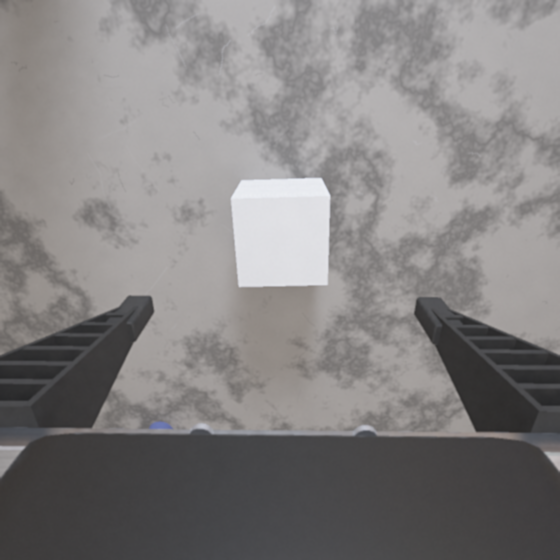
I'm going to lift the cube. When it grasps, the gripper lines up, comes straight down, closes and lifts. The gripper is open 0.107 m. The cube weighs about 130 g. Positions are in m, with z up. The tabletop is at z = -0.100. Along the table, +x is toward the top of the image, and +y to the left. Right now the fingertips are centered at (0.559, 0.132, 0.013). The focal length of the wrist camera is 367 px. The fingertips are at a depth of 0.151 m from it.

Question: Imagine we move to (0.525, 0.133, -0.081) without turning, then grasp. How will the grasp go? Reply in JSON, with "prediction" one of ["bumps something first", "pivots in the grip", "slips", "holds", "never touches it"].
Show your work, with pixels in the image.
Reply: Open fingertips: (205, 280) and (361, 281)
Their height above the table: 0.019 m
Way in: clear.
Between the pads: nothing. They close 0.009 m to the side of it.
Answer: {"prediction": "never touches it"}

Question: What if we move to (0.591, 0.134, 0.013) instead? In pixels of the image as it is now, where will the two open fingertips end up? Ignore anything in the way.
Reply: (137, 229) and (424, 230)
